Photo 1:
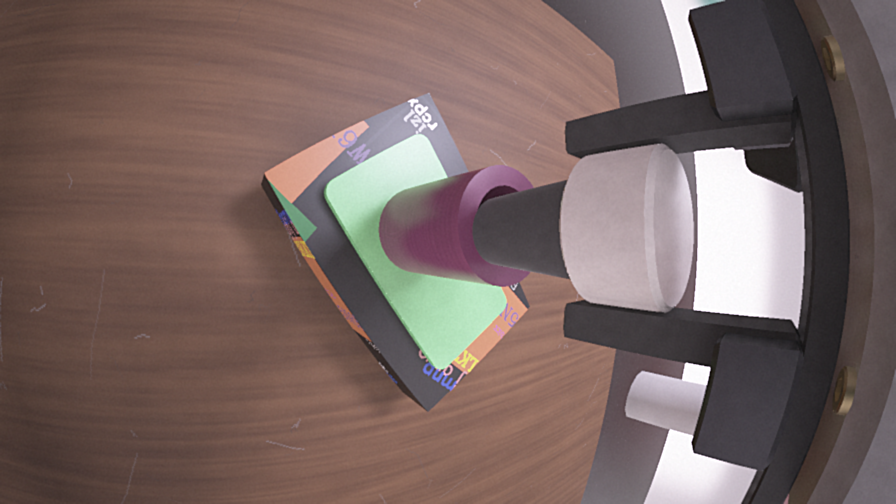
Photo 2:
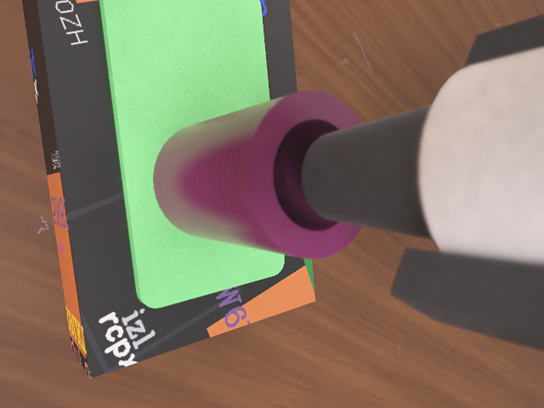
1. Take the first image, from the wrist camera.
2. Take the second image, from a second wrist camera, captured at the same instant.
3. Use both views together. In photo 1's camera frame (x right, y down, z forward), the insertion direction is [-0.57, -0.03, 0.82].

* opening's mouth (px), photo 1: (506, 225)
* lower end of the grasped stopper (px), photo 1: (498, 231)
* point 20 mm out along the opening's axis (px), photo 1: (574, 223)
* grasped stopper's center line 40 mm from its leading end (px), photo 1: (662, 228)
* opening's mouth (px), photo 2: (318, 175)
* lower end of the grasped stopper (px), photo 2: (335, 176)
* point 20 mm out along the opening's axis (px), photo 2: (411, 171)
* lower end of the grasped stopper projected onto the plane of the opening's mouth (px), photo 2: (333, 176)
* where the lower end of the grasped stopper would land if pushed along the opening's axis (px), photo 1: (497, 231)

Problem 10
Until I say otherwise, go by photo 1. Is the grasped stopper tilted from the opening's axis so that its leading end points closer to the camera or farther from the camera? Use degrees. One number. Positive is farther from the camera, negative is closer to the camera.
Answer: 0

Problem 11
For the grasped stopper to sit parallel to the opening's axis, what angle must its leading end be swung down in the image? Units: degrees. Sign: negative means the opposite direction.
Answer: 0

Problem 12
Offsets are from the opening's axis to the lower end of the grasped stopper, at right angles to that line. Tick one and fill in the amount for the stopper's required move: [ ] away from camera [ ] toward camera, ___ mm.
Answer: Away from camera, 3.5 mm

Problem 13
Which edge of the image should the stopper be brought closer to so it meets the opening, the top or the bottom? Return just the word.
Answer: top

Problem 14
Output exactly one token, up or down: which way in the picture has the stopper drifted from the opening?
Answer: down

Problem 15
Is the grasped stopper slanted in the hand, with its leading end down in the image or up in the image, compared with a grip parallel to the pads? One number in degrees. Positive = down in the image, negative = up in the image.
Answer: 0
